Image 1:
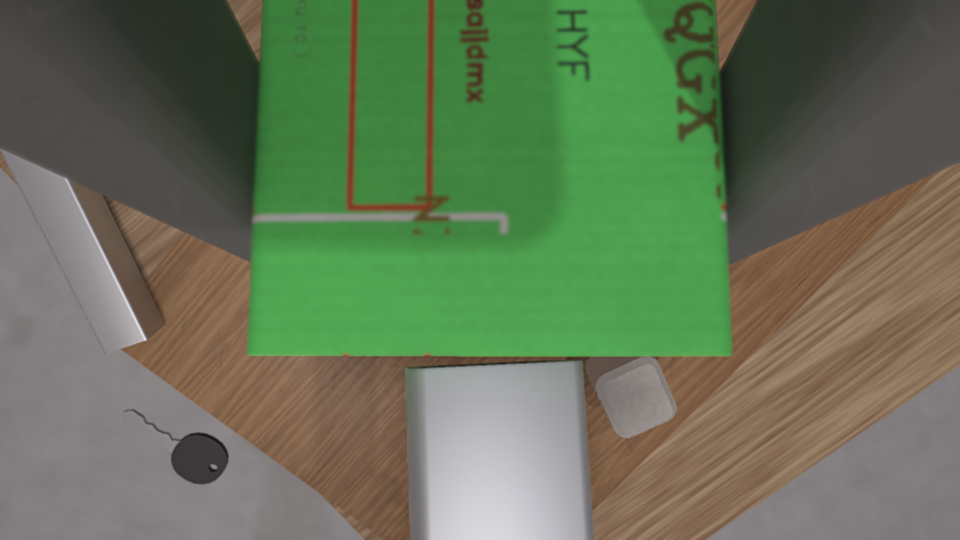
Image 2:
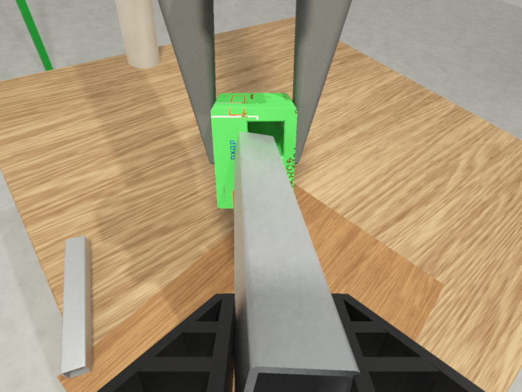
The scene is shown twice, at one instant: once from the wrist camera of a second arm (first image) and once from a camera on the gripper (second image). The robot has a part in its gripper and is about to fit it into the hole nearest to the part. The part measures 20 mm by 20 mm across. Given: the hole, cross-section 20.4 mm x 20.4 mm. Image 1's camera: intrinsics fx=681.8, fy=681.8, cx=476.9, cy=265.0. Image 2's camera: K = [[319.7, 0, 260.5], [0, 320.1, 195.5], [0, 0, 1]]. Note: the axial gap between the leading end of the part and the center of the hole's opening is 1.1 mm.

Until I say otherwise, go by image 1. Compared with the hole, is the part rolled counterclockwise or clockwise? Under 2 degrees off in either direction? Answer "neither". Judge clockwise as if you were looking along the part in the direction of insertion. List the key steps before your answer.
Across its tip, its midline runs from (407, 368) to (562, 360)
Matched to the hole, that would run from (408, 368) to (565, 360)
So it's rolled about 10° clockwise
Answer: clockwise

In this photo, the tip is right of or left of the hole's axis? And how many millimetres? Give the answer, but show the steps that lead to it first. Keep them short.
Tip at (486, 364), hole at (543, 355)
Gap along the axis ≈ 1.1 mm
Pushed straight in, it lands at (486, 355)
Its miss has a component of 56.8 px left
Scale that way ≈ 8.14 px/mm
Offset = 56.8 / 8.14 = 7.0 mm
Answer: left, 7.0 mm

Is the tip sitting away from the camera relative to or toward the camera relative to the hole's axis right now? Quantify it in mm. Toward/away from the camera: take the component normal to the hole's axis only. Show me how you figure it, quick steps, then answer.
Image 1: tip at (486, 364), hole at (543, 355)
Image 2: tip at (253, 150), hole at (265, 140)
Let g be the gap along the axis, d the offset away from image 1's camera, and s the offset to the right in image 1
s ≈ -7.0 mm
In image 1 it looks 1.1 mm out along the axis: 1.0 g = 1.1
In image 2 it looks 5.0 mm out along the axis: 0.31 g + 0.95 d + 0.11 s = 5.0
Solving: g = 1.1 mm, d = 5.7 mm
Answer: away, 5.7 mm

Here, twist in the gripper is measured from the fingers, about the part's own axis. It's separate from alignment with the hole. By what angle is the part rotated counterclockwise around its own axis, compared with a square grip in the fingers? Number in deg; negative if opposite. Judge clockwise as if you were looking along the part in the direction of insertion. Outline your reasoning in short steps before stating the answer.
Across its tip, its midline runs from (407, 368) to (562, 360)
Square in the fingers, that would run from (408, 368) to (565, 360)
So it's rolled about 10° clockwise
Answer: -10

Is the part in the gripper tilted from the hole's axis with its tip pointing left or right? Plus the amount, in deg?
left, 3 degrees

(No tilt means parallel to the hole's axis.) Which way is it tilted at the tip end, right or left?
left
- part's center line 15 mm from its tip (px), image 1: (492, 486)
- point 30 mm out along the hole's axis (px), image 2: (268, 159)
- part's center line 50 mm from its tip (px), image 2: (260, 190)
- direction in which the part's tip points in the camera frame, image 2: [-0.08, -0.46, 0.88]
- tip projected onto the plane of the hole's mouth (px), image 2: (253, 150)

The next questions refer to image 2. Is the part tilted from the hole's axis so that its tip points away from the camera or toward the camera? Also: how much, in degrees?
0 degrees
